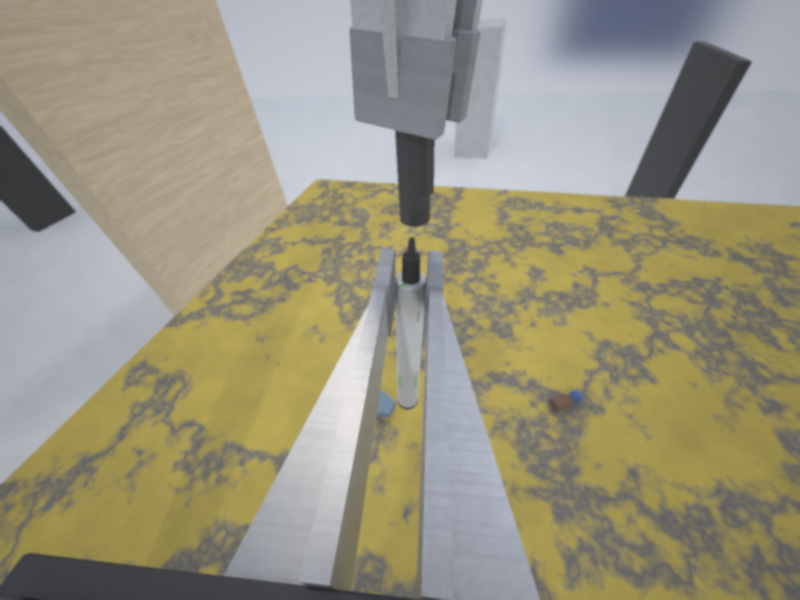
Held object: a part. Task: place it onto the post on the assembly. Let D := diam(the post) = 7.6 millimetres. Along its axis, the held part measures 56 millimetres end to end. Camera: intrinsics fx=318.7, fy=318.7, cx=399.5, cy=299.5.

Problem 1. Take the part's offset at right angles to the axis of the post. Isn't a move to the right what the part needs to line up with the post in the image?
No
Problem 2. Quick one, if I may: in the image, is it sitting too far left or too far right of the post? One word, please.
right
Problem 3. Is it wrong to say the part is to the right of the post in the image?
No
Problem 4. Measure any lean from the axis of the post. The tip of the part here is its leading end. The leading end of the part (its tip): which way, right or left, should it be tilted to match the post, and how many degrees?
Left, 3°
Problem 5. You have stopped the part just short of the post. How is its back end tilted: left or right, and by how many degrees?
Left, 3°
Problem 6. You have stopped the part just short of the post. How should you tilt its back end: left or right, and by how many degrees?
Right, 3°
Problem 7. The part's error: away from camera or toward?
Away from the camera.
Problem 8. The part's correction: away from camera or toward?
Toward the camera.
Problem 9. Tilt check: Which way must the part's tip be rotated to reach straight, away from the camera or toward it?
The tip must be rotated 4° away from the camera.
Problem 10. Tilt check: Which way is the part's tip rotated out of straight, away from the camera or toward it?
The tip is rotated 4° toward the camera.
